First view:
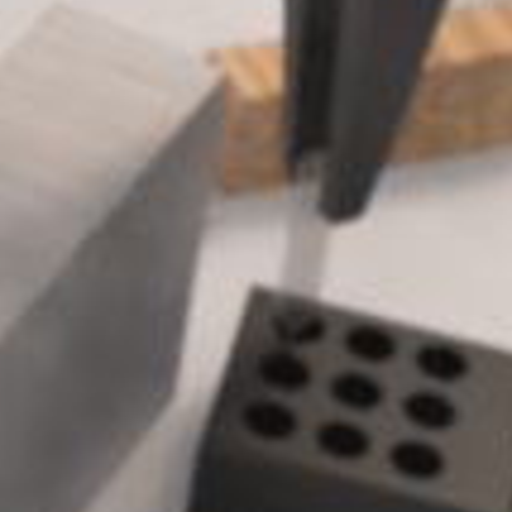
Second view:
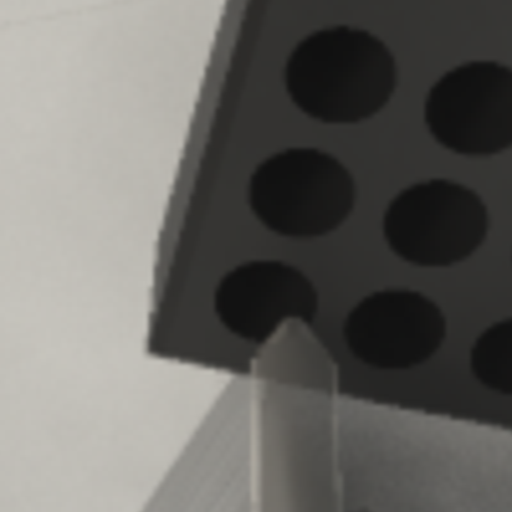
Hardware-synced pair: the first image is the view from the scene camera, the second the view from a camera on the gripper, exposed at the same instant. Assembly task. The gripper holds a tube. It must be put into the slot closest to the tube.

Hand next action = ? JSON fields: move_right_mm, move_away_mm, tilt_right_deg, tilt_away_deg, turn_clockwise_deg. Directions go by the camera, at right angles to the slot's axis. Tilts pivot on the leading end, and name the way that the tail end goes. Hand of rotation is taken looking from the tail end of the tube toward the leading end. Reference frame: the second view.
{"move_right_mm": -2.9, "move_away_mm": -2.1, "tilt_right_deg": -1, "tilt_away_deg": 0, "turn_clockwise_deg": 0}
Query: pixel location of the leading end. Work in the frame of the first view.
(290, 330)
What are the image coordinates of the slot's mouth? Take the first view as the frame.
(299, 325)
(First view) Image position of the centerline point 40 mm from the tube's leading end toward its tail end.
(319, 181)
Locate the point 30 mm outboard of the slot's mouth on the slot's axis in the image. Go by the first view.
(321, 214)
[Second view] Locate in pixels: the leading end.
(292, 324)
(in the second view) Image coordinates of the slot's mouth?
(266, 302)
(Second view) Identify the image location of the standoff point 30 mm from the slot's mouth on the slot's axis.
(262, 495)
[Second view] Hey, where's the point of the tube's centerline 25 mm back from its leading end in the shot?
(295, 483)
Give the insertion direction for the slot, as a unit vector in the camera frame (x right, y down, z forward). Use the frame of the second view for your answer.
[-0.03, -0.54, 0.84]
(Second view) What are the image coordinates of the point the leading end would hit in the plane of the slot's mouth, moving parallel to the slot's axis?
(292, 318)
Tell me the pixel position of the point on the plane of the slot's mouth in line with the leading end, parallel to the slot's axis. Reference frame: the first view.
(289, 334)
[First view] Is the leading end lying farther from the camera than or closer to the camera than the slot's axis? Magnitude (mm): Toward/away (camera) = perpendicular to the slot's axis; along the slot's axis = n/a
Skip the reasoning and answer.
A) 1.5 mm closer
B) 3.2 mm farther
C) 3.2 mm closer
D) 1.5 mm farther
C
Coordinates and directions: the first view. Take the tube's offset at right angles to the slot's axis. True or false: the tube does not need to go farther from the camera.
False
